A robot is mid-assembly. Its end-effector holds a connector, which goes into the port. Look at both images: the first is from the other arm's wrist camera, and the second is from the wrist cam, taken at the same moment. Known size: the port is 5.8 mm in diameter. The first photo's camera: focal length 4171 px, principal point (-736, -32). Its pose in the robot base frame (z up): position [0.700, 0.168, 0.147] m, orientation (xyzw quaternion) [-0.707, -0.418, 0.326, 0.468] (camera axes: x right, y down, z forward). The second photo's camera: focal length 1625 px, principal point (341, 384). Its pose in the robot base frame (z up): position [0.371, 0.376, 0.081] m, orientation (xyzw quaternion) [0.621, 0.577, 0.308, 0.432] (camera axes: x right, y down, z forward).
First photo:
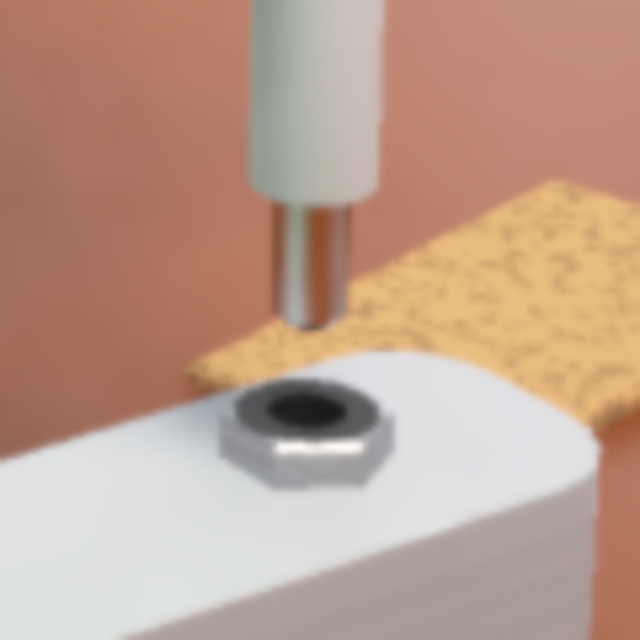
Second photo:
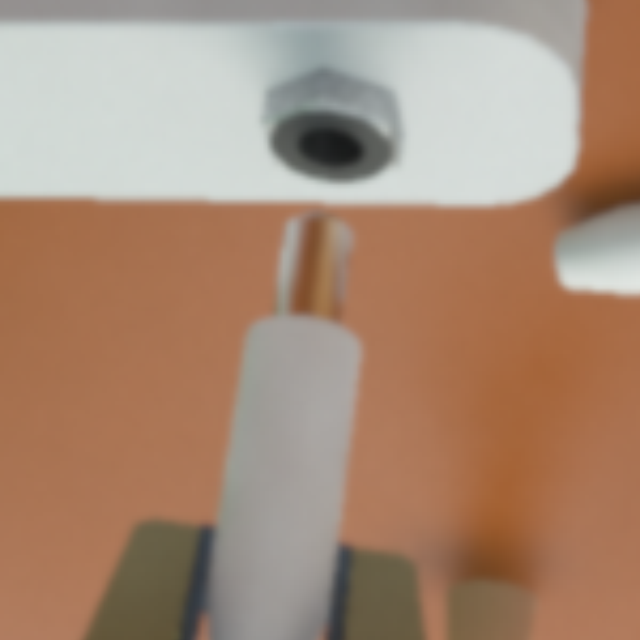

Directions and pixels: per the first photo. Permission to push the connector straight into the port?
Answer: Yes. It's lined up and straight, so push it straight in.
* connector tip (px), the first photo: (309, 319)
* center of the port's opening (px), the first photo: (307, 411)
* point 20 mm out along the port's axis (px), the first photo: (311, 160)
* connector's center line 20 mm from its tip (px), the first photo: (315, 64)
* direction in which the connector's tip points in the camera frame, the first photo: [0.07, 0.93, 0.35]
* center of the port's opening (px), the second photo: (331, 147)
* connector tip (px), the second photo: (320, 224)
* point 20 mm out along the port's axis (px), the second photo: (300, 359)
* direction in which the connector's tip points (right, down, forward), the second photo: [0.11, -0.89, 0.44]
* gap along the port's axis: 7.5 mm
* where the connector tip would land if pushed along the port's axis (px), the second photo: (331, 148)
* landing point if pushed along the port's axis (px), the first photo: (308, 411)
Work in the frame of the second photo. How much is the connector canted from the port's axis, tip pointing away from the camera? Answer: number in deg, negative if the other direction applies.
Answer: 0
